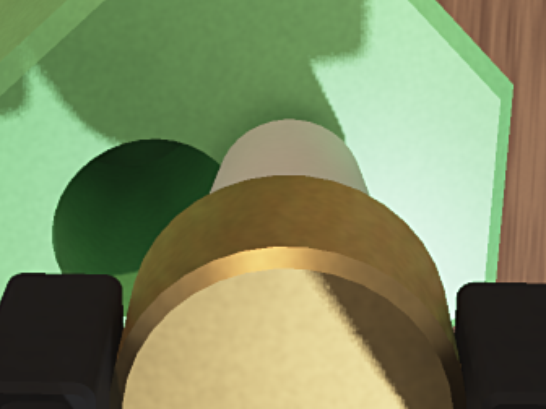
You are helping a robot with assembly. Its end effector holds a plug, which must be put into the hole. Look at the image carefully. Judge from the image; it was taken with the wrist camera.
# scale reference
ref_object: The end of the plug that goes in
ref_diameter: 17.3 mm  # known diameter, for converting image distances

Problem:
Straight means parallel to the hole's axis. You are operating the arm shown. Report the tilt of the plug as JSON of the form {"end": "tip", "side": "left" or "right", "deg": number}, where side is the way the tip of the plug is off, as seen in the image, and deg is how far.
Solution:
{"end": "tip", "side": "right", "deg": 10}
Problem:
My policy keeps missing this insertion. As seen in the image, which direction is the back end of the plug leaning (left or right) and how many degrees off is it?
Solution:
Left, 10 degrees
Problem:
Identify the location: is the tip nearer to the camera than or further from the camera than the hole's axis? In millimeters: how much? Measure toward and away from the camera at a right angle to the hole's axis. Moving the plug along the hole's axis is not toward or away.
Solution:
nearer, 1.0 mm
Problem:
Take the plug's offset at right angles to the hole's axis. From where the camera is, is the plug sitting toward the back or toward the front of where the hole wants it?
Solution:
front
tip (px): (289, 188)
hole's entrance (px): (149, 229)
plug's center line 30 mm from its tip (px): (287, 381)
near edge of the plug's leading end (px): (273, 121)
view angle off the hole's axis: 27 deg
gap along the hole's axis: 2.0 mm
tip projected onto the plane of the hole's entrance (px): (286, 178)
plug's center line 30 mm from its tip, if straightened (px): (363, 376)
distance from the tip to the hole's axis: 13.5 mm
